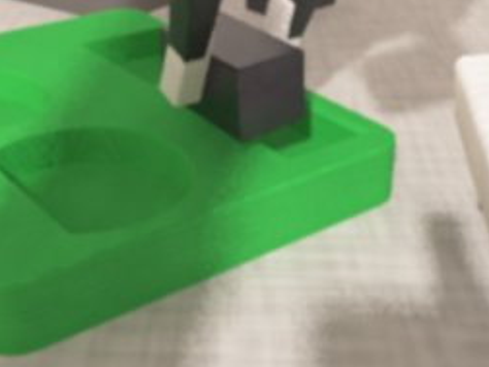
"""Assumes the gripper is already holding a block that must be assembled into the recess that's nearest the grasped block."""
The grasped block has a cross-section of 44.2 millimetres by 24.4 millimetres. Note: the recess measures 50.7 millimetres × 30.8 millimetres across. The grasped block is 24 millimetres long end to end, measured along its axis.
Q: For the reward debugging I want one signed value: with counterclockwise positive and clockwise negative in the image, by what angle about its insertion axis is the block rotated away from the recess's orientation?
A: -2.9°

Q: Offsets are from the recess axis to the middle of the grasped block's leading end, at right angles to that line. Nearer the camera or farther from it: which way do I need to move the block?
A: Farther from it.

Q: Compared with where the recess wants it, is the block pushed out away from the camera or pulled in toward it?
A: Pulled in

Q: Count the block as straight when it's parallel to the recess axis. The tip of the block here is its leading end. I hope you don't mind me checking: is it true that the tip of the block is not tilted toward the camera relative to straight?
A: Yes

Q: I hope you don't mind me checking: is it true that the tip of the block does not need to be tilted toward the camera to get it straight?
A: No

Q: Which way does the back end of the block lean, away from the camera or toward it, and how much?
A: Toward the camera, 2.9 degrees.

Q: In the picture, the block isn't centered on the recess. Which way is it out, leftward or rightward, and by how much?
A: Leftward, 14 mm

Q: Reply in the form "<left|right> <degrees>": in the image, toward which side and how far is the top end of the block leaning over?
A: left 3.6

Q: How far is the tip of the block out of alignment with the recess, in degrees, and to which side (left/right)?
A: 3.6 degrees, right
